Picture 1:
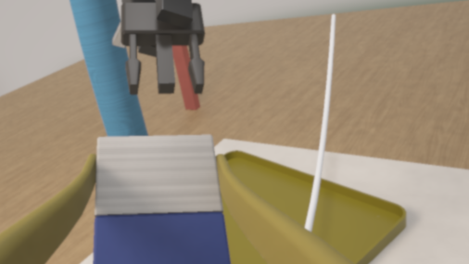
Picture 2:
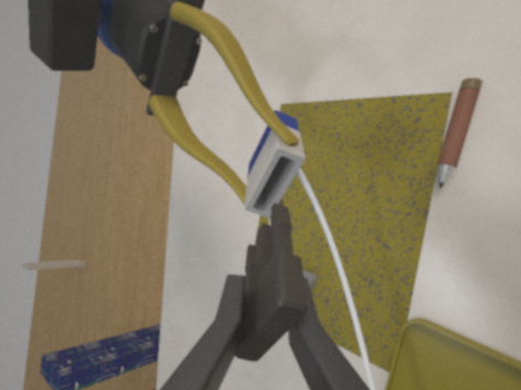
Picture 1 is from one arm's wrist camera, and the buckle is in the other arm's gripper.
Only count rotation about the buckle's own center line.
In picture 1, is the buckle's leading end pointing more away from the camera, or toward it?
toward
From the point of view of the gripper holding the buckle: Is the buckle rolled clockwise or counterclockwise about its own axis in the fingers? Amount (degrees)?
clockwise, 21°
